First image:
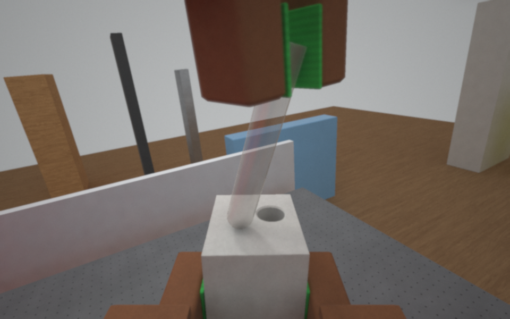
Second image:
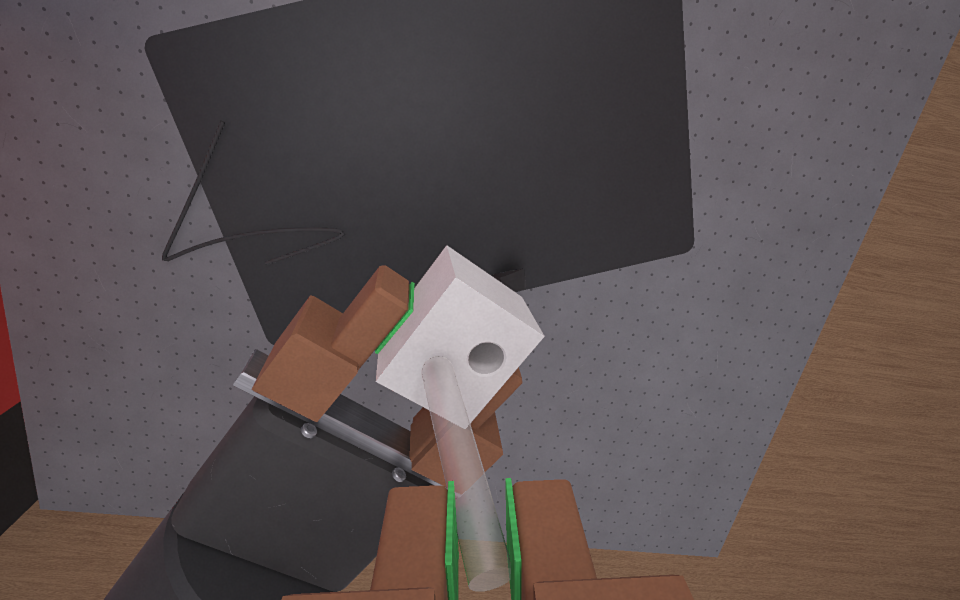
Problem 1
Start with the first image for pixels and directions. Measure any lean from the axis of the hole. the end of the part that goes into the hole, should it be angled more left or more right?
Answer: right

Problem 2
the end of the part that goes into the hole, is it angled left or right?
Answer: left

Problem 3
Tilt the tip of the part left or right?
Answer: Right

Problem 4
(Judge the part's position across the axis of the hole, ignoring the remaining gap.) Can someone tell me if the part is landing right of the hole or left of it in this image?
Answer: It's landing left of it.

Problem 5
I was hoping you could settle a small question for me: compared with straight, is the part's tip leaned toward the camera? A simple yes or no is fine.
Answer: No

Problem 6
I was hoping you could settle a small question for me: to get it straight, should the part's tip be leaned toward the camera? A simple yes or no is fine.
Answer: Yes

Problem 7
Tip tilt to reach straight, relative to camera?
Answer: 7° toward the camera.

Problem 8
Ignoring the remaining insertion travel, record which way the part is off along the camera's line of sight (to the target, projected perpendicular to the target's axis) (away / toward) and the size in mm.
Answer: Toward, 8.1 mm

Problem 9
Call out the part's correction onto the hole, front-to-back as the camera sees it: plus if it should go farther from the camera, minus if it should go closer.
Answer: +8.1 mm

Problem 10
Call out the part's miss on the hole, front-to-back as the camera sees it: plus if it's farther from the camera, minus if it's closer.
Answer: -8.1 mm
